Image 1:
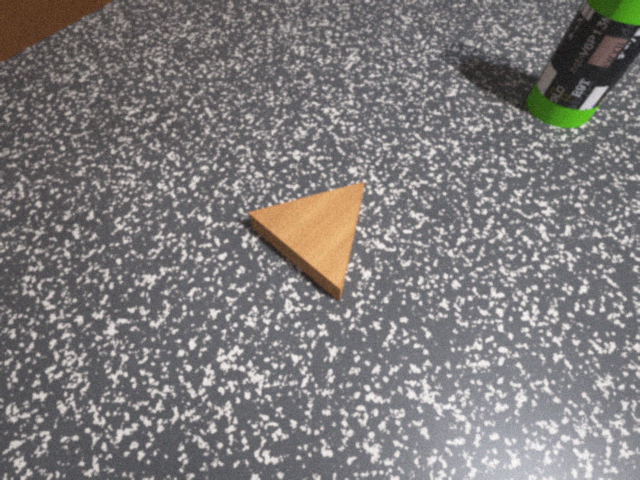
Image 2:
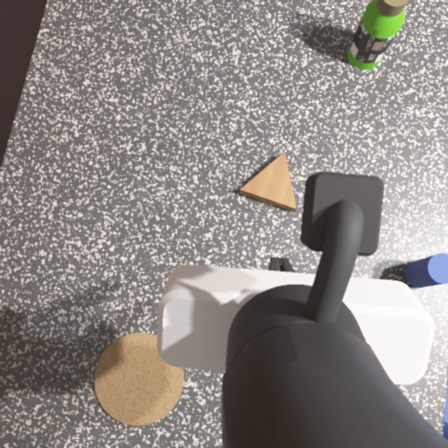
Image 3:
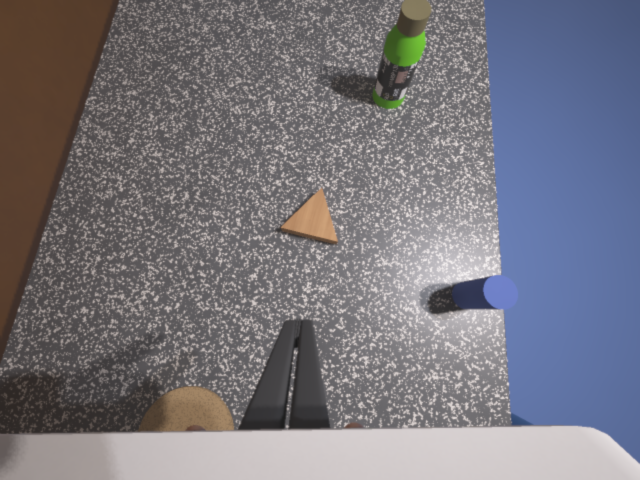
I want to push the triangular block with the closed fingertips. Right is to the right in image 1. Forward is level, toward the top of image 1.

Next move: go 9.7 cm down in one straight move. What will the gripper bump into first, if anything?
Nothing
